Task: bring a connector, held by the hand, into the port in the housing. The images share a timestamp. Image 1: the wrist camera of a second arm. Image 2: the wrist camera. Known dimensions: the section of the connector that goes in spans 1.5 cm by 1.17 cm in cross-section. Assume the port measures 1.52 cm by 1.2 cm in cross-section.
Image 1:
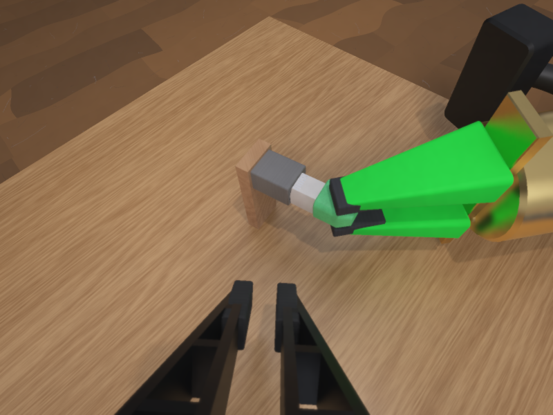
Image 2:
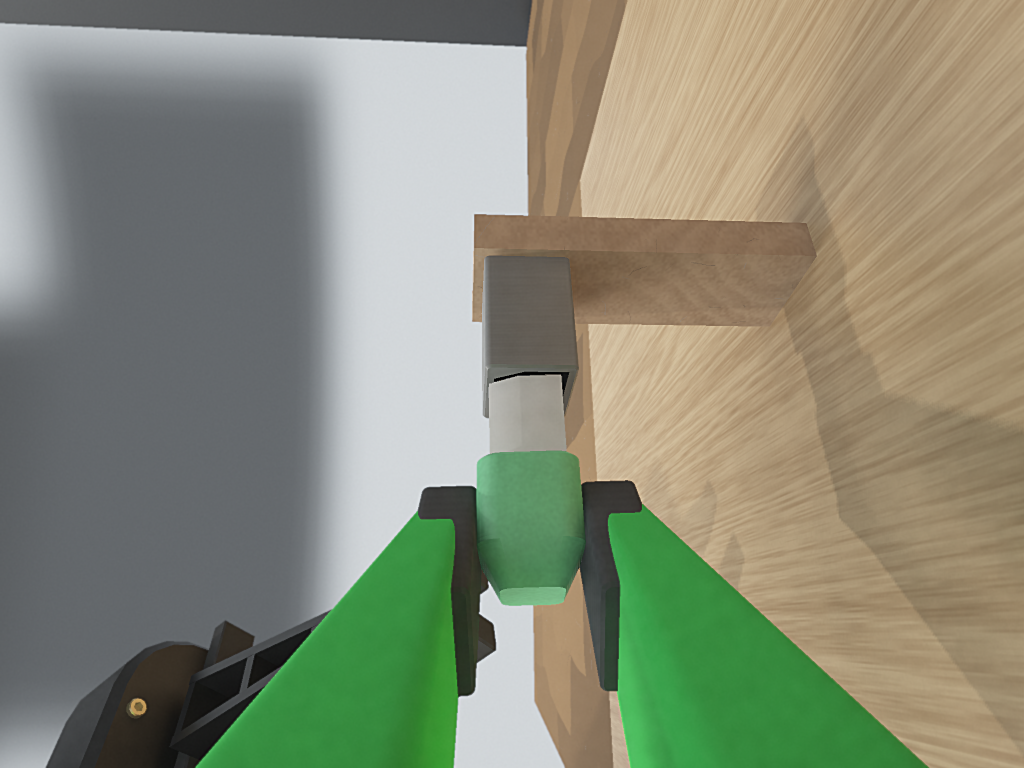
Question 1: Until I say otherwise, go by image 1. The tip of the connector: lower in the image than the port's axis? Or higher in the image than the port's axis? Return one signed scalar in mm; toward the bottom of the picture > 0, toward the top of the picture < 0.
0.1

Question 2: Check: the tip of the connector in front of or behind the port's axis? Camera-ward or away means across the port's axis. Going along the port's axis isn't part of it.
in front

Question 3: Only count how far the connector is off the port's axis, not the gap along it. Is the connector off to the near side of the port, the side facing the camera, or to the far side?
near

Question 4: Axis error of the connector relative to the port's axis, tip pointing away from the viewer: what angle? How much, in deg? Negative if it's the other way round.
0

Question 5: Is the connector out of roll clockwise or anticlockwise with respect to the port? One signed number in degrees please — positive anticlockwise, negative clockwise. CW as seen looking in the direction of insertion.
5
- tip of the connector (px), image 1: (297, 186)
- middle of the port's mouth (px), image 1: (297, 186)
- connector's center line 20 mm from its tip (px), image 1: (331, 202)
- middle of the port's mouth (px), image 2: (528, 394)
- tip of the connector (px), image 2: (524, 397)
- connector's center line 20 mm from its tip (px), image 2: (529, 510)
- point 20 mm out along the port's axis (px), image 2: (533, 507)
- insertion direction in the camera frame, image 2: [-0.03, -0.86, 0.50]
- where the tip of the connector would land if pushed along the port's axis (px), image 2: (524, 396)
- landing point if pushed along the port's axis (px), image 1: (296, 186)
